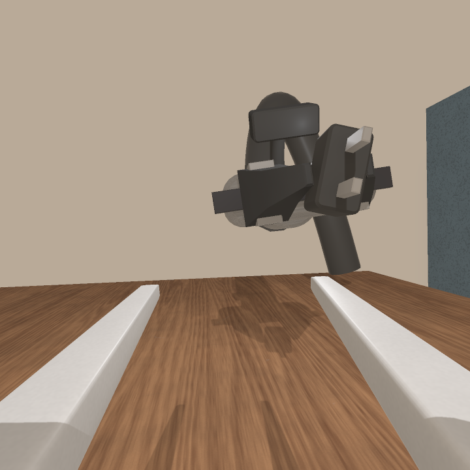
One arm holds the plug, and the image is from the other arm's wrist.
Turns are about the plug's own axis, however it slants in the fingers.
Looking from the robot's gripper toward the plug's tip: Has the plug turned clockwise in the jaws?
no
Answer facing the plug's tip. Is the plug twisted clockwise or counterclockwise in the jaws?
clockwise
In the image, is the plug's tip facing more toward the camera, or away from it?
toward
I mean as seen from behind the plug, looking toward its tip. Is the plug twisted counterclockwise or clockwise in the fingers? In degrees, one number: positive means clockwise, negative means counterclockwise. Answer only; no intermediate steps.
-20
